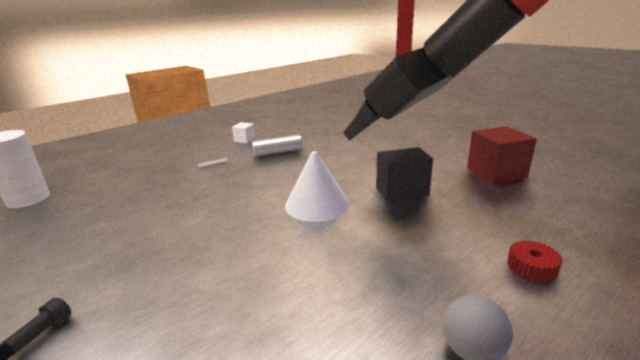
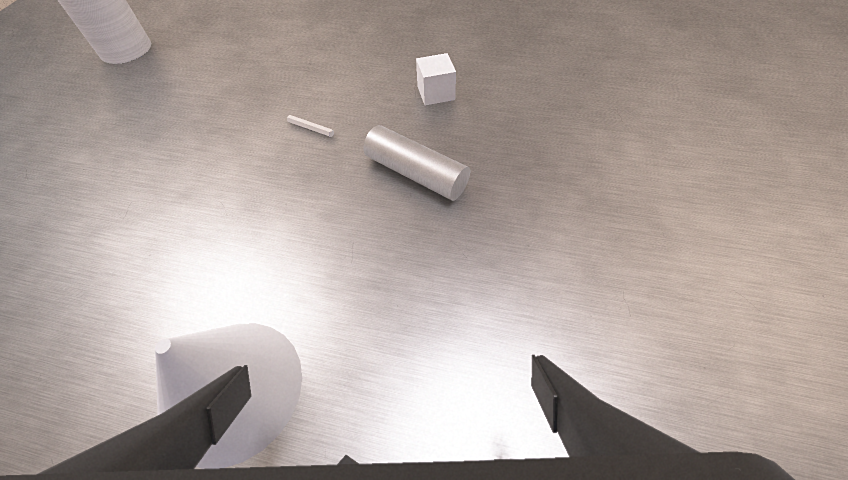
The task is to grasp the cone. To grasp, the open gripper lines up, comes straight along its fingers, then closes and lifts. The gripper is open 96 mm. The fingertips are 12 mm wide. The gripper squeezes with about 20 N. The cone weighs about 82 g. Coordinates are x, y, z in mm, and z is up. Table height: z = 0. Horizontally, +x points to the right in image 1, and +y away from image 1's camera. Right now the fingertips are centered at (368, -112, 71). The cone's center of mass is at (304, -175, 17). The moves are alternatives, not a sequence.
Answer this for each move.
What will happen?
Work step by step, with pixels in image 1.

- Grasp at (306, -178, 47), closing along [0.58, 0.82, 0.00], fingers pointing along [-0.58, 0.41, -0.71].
Open fingertips: (288, 185) and (341, 152)
Their height above the table: 47 mm
Way in: clear.
The fingers overlap it by 8 mm from their tips.
They meet a corner or a slope.
That's too steep for friction to hold.
Answer: It slips out of the fingers as they lift.

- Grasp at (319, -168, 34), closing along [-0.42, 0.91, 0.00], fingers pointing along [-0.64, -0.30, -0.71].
Open fingertips: (312, 159) and (351, 191)
Their height above the table: 34 mm
Way in: clear.
The fingers overlap it by 3 mm from their tips.
They meet a corner or a slope.
That's too steep for friction to hold.
Answer: It slips out as the fingers close.
